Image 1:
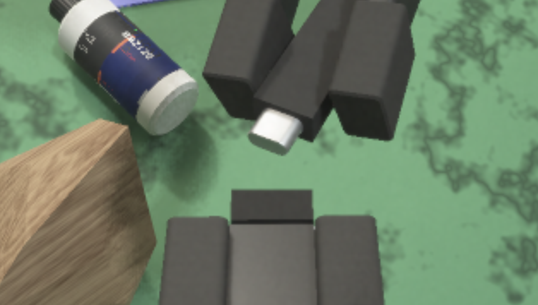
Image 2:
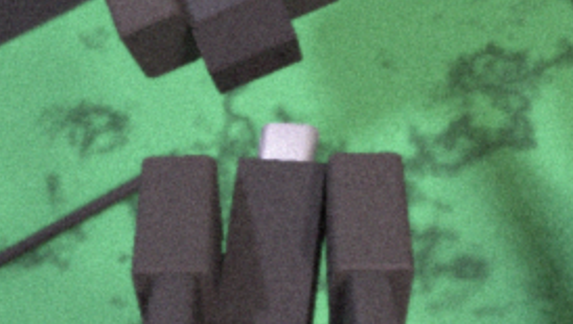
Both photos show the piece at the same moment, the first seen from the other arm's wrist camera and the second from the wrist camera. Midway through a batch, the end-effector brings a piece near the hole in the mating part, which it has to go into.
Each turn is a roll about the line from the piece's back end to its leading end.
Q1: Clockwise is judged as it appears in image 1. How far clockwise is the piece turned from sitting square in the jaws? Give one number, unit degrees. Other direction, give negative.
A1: +7
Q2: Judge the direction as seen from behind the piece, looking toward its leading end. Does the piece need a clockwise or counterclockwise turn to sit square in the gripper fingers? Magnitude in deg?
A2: 7° clockwise
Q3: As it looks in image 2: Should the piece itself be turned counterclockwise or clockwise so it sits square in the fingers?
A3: Clockwise
